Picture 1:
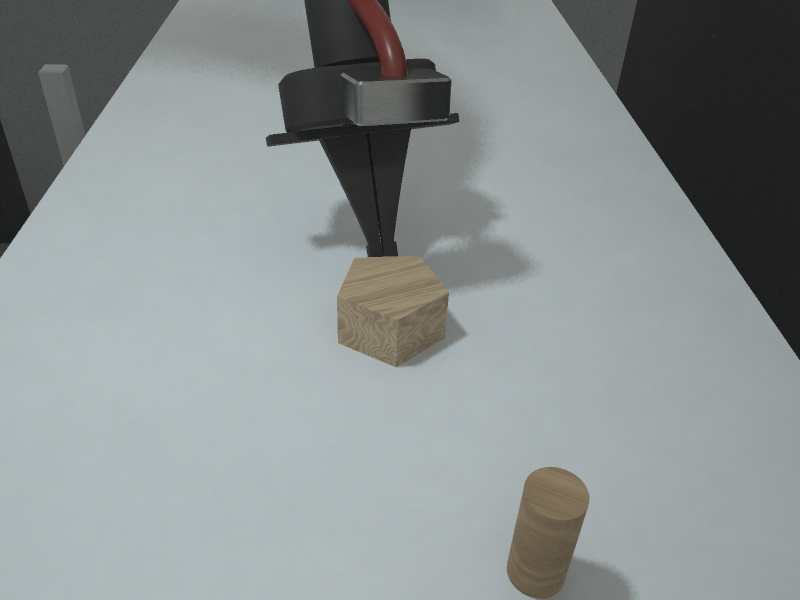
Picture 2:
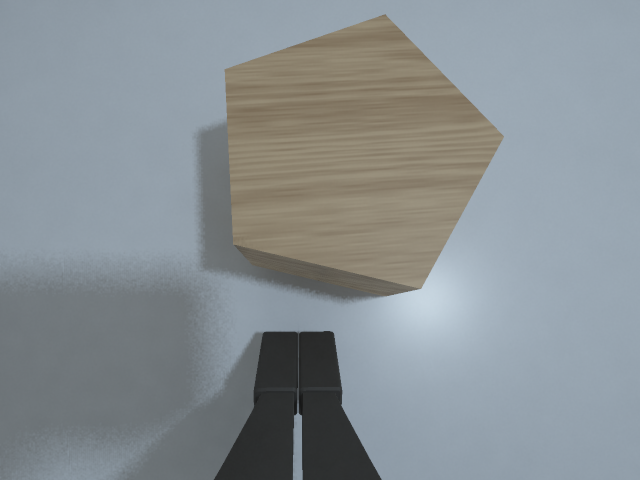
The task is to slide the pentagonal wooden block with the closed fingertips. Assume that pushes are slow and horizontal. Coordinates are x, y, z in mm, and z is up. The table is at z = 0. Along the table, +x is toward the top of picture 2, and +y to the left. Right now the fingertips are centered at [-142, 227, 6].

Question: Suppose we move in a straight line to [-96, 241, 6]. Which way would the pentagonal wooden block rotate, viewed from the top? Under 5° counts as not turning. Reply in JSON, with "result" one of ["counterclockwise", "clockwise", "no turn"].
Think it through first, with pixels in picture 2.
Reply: The push goes from [298, 342] to [249, 182].
In picture 2, it goes mostly up.
The center of mass is at [345, 173]. Projected to the push's height, it's at [341, 187].
The push's line passes left of the center of mass.
Pushing up, left of the center of mass, turns it clockwise.
Answer: {"result": "clockwise"}

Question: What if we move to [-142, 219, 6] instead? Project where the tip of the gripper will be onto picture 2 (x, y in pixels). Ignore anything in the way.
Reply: [327, 342]

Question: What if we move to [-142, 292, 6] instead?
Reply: [52, 343]
